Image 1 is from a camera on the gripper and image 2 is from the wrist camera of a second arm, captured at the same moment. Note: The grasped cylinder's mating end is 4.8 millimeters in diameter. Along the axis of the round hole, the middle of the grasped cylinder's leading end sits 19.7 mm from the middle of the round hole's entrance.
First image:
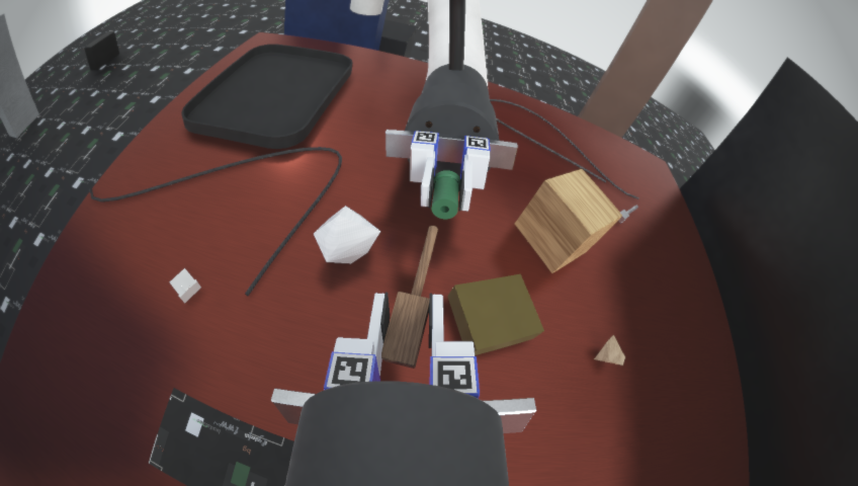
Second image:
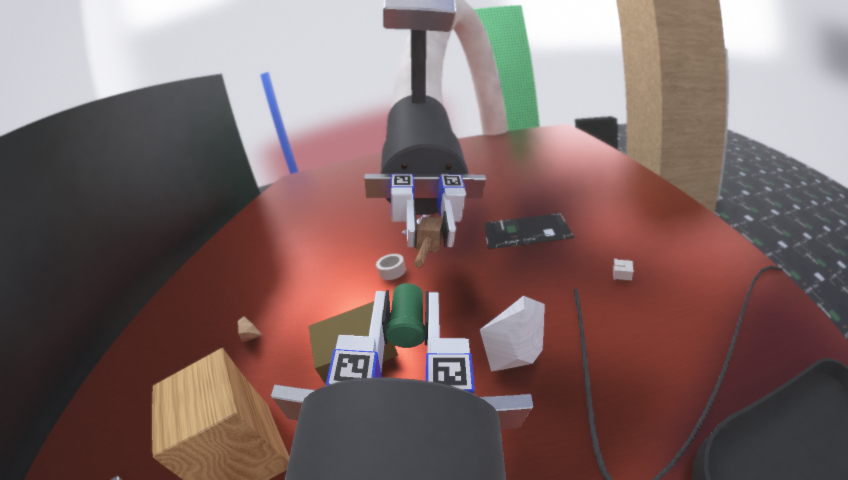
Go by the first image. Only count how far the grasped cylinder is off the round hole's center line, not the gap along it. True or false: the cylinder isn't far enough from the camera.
True
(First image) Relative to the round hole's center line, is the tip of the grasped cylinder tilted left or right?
Right
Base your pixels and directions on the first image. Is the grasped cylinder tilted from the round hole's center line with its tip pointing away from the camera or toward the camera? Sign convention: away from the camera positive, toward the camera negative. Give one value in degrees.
-17.7
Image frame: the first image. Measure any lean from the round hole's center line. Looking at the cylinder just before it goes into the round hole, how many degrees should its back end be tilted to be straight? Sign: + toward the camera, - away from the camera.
+17.7°
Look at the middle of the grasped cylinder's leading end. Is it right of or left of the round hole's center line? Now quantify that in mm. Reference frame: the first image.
Left, 5 mm
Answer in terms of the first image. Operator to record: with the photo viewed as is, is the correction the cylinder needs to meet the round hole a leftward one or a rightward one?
Rightward
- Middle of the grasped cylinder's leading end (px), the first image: [433, 227]
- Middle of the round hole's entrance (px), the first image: [444, 209]
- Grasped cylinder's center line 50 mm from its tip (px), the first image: [410, 317]
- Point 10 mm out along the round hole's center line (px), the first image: [443, 220]
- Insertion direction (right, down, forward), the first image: [0.09, -0.72, 0.69]
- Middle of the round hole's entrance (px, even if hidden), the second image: [408, 294]
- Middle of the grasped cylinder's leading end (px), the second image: [418, 264]
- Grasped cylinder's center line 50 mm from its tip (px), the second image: [429, 236]
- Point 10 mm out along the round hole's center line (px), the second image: [408, 280]
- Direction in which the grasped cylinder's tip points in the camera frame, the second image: [-0.13, 0.31, -0.94]
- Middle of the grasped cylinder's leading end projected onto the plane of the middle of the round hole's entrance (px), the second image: [418, 289]
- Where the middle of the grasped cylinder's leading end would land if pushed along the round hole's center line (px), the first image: [436, 203]
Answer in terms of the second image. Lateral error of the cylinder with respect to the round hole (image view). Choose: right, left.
Right
